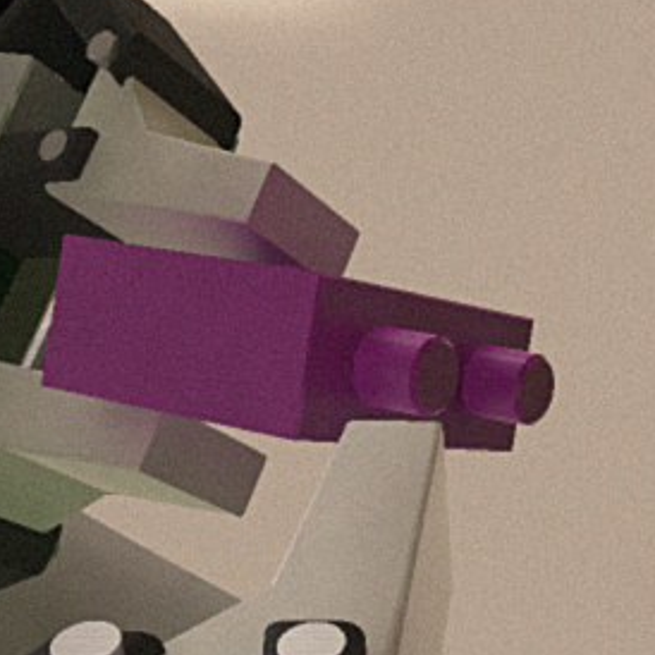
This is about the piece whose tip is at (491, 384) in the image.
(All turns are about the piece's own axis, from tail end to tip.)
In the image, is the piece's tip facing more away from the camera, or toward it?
Toward

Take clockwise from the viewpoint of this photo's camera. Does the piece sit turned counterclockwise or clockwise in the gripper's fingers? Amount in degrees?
Counterclockwise, 17°

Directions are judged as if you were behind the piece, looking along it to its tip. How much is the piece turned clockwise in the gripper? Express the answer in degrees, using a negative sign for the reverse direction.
17

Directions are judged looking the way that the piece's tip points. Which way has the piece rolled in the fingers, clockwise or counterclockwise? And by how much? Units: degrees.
Clockwise, 17°
